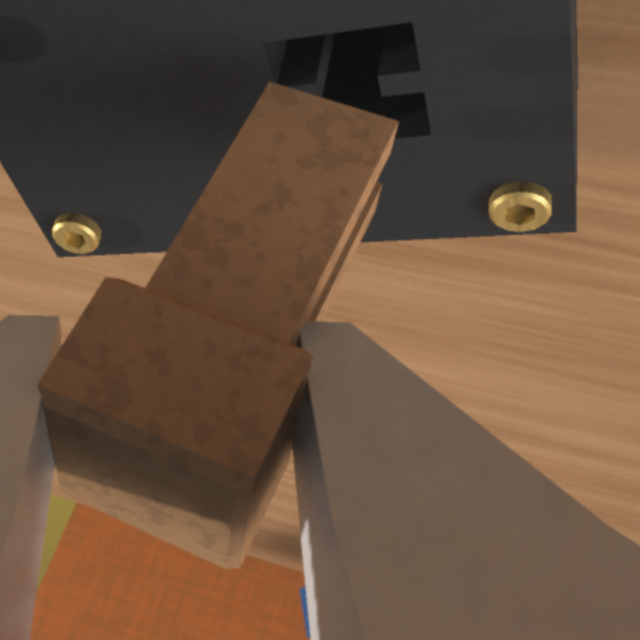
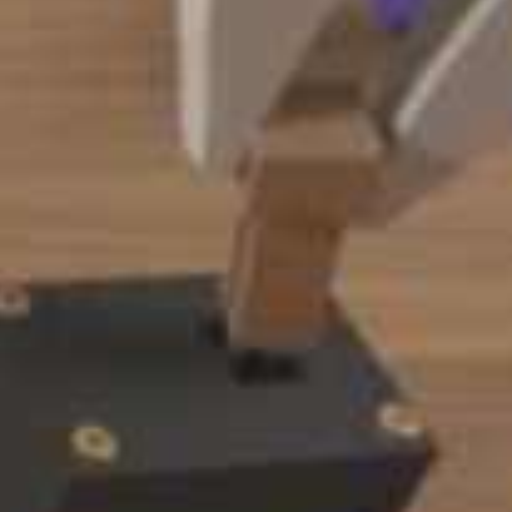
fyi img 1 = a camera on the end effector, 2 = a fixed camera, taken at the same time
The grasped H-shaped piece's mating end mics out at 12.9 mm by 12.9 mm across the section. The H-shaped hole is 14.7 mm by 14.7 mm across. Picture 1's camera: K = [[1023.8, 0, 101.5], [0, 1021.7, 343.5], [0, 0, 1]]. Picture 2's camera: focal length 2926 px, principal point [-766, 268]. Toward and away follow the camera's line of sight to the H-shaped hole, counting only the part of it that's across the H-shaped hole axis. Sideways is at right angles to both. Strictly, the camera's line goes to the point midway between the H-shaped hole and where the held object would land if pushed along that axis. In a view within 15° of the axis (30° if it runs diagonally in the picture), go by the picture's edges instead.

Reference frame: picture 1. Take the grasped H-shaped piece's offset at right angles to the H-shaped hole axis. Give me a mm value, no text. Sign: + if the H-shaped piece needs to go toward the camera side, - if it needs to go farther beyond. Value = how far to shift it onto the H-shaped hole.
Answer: 1.2
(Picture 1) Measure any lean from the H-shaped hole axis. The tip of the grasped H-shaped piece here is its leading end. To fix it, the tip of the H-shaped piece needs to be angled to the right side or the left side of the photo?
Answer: It needs to be angled to the left side.
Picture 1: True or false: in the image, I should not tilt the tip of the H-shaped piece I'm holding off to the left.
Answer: False
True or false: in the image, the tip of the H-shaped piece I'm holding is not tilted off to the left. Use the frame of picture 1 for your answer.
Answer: True
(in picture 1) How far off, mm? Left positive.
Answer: 1.2 mm
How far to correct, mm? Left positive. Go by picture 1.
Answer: -1.2 mm
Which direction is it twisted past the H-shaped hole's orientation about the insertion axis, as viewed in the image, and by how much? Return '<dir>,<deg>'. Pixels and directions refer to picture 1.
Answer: clockwise,19
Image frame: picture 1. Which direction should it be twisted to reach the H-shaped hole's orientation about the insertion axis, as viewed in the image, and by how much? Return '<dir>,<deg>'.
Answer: counterclockwise,19
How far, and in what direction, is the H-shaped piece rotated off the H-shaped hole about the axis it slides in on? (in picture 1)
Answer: 19 degrees clockwise
